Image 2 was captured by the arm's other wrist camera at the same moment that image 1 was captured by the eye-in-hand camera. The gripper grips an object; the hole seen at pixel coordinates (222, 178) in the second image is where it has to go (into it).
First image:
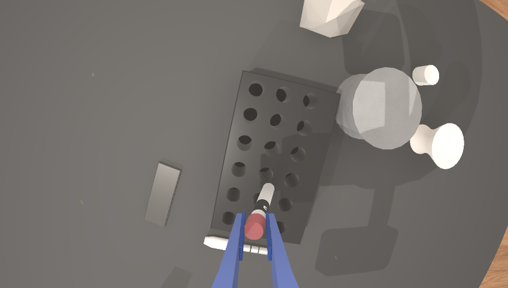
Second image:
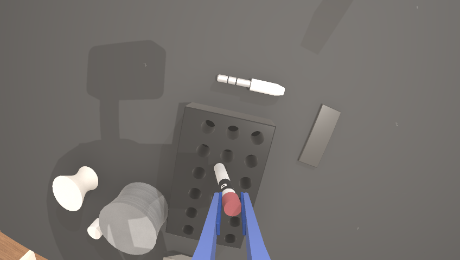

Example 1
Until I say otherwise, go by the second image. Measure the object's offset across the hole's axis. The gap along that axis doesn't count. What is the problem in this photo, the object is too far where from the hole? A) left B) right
A
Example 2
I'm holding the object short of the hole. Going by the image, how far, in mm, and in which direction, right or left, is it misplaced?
4.0 mm, left
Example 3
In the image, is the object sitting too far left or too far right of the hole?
Left
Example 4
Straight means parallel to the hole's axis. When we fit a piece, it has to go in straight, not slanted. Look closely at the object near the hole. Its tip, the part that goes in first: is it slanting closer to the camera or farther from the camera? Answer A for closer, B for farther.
B
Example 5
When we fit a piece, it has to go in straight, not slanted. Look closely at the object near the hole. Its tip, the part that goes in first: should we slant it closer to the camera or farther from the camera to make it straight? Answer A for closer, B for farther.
A
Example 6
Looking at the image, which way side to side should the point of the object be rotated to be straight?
Right
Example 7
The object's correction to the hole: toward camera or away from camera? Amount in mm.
Away from camera, 9.3 mm.
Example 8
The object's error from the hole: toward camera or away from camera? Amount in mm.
Toward camera, 9.3 mm.
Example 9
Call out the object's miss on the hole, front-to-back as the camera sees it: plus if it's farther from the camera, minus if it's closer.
-9.3 mm
